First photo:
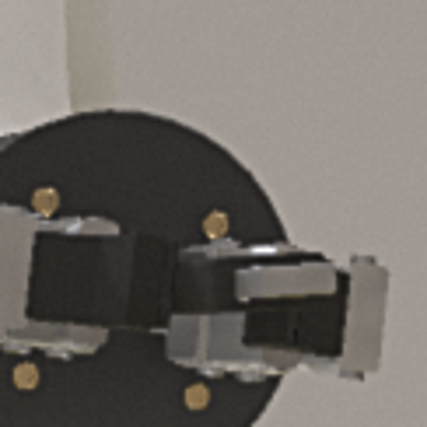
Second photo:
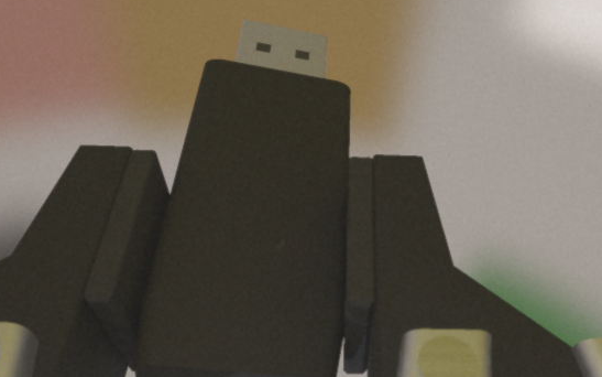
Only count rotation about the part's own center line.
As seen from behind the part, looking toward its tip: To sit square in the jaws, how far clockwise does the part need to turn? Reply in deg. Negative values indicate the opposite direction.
-11
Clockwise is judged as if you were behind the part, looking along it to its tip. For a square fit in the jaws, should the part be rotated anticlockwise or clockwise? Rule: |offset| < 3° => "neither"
anticlockwise
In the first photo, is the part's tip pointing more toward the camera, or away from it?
toward
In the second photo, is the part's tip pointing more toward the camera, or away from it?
away
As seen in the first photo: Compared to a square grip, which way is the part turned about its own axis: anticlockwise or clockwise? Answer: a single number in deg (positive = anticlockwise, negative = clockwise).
11
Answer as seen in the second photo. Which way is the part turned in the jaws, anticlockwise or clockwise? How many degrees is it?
clockwise, 11°
